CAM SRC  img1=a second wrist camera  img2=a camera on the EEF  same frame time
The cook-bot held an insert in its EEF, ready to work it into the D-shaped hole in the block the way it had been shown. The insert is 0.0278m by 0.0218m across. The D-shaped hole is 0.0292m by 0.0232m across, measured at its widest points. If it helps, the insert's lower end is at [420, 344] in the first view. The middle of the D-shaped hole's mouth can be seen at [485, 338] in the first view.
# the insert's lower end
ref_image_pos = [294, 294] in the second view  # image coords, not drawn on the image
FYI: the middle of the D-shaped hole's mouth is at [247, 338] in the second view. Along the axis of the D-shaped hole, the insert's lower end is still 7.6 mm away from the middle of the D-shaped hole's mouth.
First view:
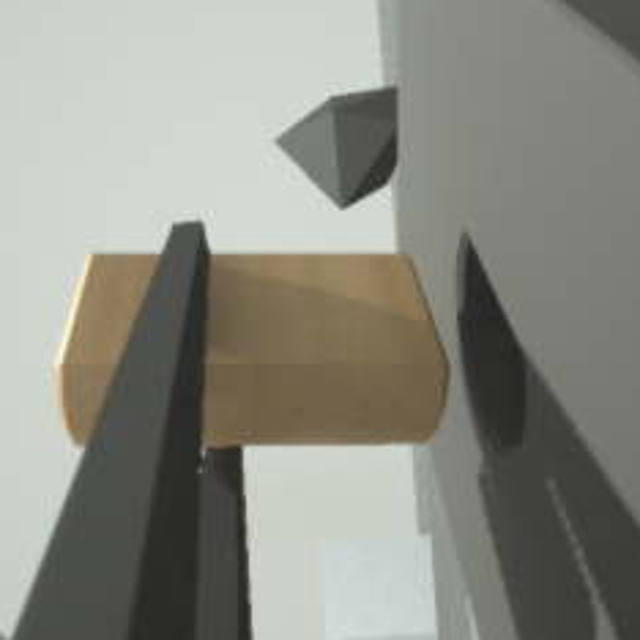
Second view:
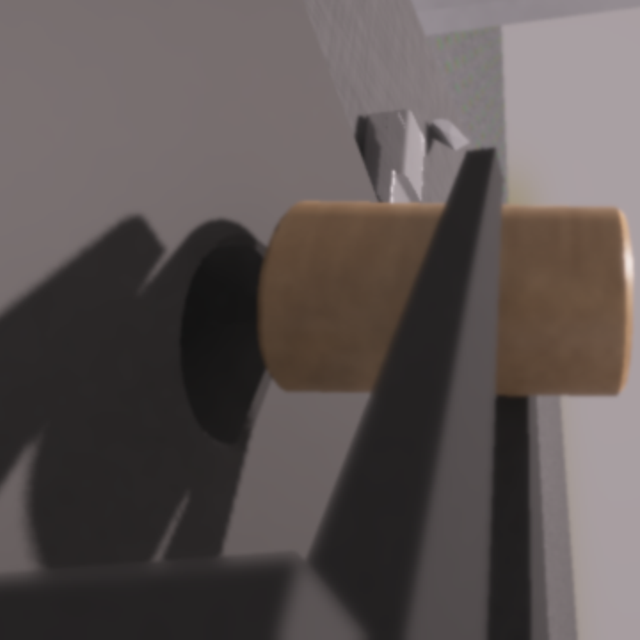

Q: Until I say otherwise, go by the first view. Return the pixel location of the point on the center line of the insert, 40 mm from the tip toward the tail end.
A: [139, 345]
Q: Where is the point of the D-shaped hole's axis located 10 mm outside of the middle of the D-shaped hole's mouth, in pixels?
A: [409, 346]
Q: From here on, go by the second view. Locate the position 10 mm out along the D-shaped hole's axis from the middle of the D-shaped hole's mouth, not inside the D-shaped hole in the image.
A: [312, 332]
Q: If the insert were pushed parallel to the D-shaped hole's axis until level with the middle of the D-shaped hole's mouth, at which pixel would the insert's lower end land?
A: [245, 299]
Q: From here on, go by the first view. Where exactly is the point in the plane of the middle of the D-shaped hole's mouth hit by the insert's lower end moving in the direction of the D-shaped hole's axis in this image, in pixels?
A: [474, 338]
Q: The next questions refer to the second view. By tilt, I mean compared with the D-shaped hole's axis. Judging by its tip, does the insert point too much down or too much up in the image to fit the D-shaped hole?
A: up
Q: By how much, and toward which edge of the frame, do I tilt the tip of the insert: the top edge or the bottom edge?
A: 7° toward the bottom edge
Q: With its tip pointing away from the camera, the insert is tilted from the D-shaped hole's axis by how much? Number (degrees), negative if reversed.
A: -6
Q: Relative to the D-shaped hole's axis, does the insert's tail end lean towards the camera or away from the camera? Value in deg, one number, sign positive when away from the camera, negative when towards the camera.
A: 6
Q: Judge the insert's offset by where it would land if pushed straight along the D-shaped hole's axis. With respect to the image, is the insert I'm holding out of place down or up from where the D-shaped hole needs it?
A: up
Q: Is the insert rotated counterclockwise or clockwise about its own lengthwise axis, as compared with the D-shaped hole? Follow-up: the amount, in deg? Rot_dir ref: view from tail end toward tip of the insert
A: 0°
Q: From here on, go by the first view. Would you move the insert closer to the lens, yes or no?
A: Yes
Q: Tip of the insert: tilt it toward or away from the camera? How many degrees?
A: Toward, 7°
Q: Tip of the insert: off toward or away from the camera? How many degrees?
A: Away, 7°
